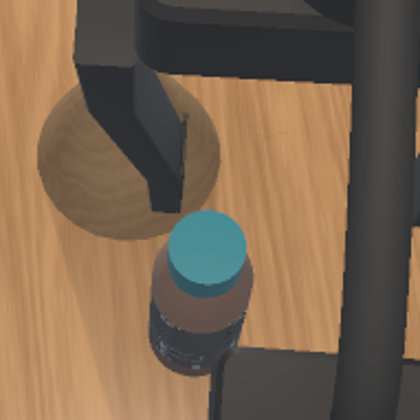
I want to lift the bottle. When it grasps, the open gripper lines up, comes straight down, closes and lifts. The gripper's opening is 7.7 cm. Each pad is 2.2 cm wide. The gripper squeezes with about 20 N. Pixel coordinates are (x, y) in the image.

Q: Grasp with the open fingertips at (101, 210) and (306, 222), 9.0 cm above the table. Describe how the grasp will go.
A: It slips out as the fingers close.
